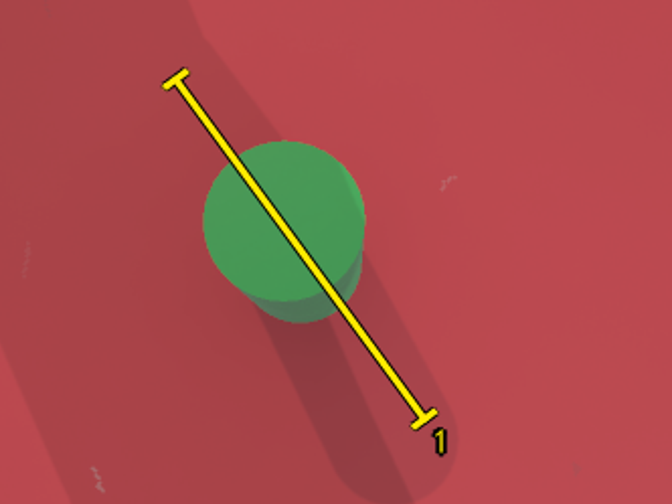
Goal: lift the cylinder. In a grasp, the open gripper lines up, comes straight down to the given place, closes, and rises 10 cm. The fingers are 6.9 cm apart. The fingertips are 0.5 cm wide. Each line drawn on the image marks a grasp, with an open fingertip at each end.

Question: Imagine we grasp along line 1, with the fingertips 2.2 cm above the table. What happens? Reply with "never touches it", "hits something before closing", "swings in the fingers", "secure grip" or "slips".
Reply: secure grip
